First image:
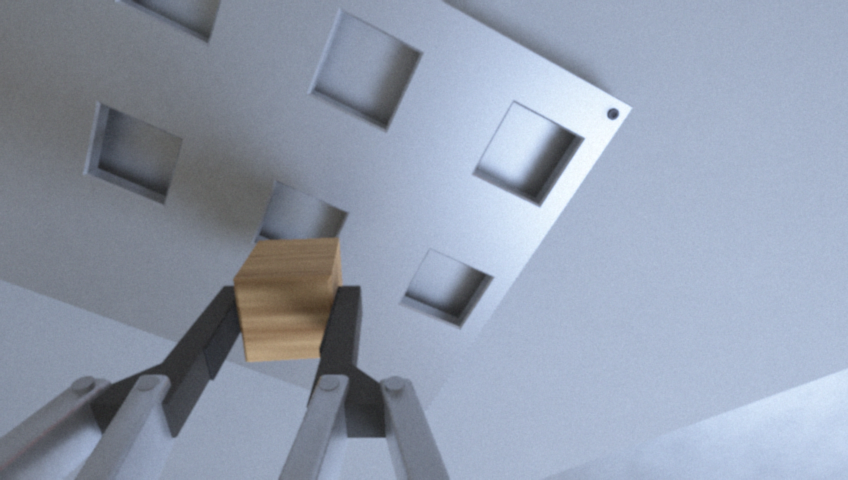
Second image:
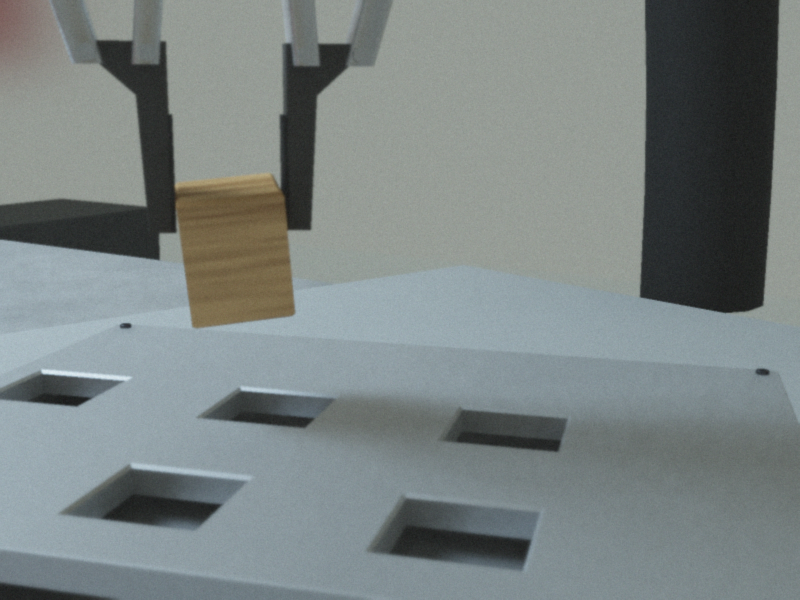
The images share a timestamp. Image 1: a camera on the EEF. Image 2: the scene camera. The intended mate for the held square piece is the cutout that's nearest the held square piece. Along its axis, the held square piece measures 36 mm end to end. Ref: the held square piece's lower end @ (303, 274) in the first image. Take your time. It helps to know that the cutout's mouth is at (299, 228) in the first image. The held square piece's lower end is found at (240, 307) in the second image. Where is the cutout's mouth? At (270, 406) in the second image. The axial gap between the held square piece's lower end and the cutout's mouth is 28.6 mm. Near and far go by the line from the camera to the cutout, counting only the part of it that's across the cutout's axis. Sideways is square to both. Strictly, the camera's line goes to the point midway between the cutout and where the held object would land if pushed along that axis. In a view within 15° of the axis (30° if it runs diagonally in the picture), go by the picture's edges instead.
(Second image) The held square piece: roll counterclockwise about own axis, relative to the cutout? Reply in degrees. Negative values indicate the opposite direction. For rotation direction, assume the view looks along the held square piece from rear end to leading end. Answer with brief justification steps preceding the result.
Across its leading end, its midline runs from (194, 313) to (286, 301)
Matched to the cutout, that would run from (198, 306) to (284, 308)
So it's rolled about 26° counterclockwise
Answer: 26
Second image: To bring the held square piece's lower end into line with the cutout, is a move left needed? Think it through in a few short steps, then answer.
Leading end at (240, 307), cutout at (270, 406)
Gap along the axis ≈ 28.6 mm
Pushed straight in, it lands at (242, 402)
Its miss has a component of 27.6 px left
Scale that way ≈ 3.45 px/mm
Offset = 27.6 / 3.45 = 8.0 mm
Answer: no
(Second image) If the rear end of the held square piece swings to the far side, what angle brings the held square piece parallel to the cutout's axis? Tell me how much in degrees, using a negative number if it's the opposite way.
7
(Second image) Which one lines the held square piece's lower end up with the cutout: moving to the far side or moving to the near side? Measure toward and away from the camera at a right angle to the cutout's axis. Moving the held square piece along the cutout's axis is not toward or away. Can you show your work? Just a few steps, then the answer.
The second image: leading end at (240, 307), cutout at (270, 406)
The first image: leading end at (303, 274), cutout at (299, 228)
Let g be the gap along the axis, d the offset away from the second image's camera, and s the offset to the right in the second image
s ≈ -8.0 mm
In the second image it looks 28.6 mm out along the axis: 0.95 g + 0.3 d = 28.6
In the first image it looks 14.3 mm out along the axis: 0.49 g + 0.78 d + 0.4 s = 14.3
Solving: g = 28.7 mm, d = 4.4 mm
Answer: near side
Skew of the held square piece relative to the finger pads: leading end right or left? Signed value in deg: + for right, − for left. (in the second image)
5
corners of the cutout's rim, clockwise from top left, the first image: (276, 182), (346, 213), (320, 270), (253, 243)
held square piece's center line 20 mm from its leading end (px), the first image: (294, 298)
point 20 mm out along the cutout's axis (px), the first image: (287, 250)
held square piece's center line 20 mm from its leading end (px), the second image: (233, 240)
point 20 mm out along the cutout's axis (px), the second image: (269, 339)
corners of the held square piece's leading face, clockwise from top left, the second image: (193, 298), (281, 287), (291, 316), (196, 328)
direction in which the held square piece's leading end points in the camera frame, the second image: [0.06, 0.94, 0.33]
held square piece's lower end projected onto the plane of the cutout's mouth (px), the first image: (318, 239)
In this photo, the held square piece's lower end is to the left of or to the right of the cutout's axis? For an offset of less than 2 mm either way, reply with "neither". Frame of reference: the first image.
right
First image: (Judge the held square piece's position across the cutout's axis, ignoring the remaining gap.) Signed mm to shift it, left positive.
9.2 mm
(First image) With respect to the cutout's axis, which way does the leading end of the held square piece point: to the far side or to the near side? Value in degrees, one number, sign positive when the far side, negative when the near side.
9
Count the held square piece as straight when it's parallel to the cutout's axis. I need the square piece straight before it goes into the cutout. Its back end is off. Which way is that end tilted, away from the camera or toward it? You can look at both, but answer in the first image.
Toward the camera.
